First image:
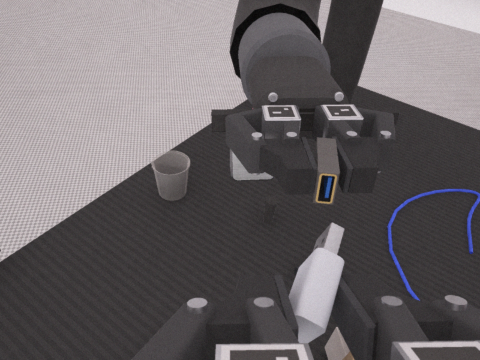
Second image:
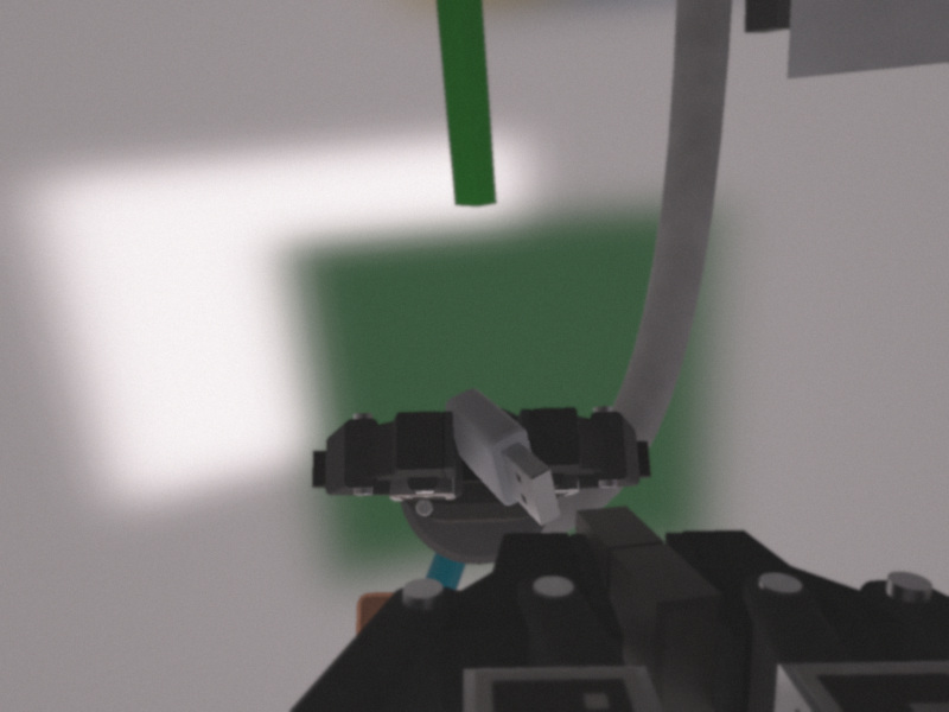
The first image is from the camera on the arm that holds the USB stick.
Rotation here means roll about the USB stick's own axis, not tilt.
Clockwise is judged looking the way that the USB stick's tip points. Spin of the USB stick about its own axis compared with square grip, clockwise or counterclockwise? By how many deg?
Clockwise, 14°

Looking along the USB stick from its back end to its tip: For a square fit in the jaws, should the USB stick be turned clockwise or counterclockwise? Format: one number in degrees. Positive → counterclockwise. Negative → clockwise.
14

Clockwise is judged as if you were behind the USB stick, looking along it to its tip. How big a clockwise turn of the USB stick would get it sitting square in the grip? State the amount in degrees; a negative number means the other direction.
-14
